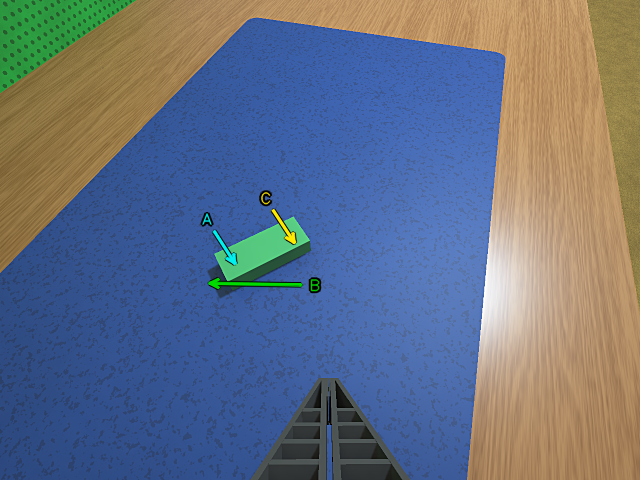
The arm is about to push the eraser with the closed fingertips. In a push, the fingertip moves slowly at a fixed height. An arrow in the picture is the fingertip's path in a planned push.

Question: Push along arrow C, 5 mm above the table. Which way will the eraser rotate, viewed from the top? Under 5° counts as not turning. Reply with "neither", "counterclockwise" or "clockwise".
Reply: clockwise
